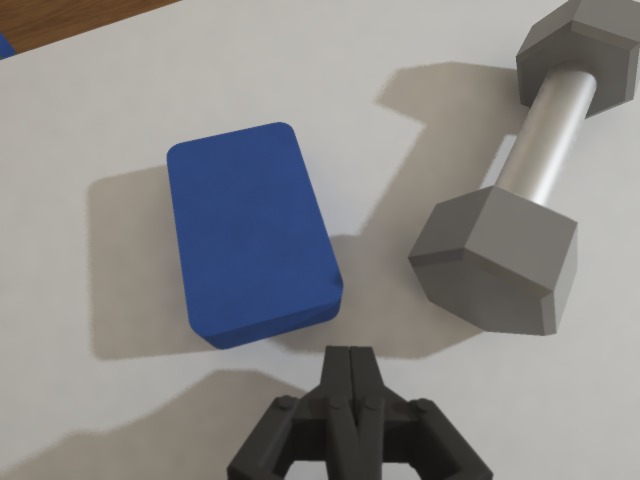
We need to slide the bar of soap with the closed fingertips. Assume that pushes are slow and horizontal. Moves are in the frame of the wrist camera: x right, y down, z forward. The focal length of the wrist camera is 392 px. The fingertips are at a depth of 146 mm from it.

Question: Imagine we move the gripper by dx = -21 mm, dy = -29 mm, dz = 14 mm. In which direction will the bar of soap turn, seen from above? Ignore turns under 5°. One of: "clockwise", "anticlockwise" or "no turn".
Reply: no turn
